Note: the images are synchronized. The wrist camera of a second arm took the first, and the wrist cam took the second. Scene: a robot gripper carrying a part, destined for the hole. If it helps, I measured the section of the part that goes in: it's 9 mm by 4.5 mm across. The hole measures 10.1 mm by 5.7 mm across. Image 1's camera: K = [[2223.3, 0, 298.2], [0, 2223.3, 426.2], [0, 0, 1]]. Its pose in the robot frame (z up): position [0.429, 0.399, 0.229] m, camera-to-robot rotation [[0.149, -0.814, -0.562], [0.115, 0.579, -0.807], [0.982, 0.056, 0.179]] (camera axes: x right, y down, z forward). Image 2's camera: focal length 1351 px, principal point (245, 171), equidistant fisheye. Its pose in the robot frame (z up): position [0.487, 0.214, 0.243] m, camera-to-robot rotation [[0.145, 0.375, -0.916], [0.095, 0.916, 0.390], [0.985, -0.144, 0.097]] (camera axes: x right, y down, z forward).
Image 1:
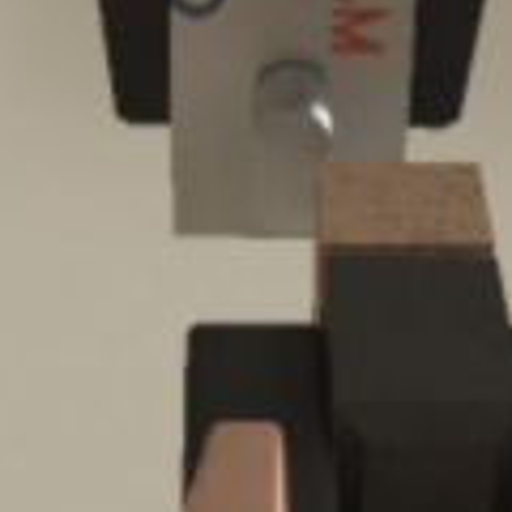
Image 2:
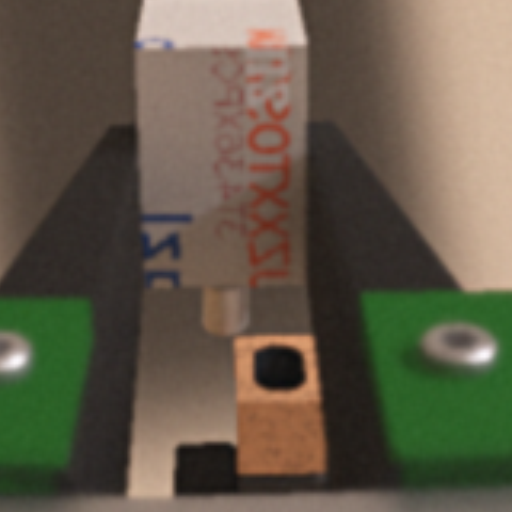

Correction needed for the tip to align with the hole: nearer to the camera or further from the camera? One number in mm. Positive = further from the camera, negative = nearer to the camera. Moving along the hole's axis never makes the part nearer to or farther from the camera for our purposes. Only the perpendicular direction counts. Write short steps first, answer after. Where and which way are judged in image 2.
Image 2: tip at (225, 315), hole at (279, 367)
Image 1: tip at (293, 173), hole at (392, 266)
Let g be the gap along the axis, d the offset away from image 2's camera, and s the offset to the right in image 2
s ≈ -5.6 mm
In image 2 it looks 5.4 mm out along the axis: 0.86 g + 0.51 d + 0.01 s = 5.4
In image 1 it looks 6.3 mm out along the axis: 0.52 g - 0.85 d - 0.11 s = 6.3
Solving: g = 7.6 mm, d = -2.1 mm
Answer: 2.1
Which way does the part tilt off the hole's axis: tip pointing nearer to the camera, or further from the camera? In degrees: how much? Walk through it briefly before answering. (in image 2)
If it were straight, the part would be seen about 62° from end-on
It's seen about 62° from end-on
Its rear end leans 62 - 62 = 0°
Answer: 0°
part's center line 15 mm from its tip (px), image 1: (287, 64)
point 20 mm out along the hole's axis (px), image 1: (373, 109)
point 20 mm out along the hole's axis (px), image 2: (279, 195)
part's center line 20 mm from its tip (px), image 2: (222, 132)
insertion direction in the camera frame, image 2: [0.01, 0.92, 0.38]
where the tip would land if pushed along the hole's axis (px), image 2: (226, 378)
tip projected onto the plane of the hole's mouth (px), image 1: (296, 236)
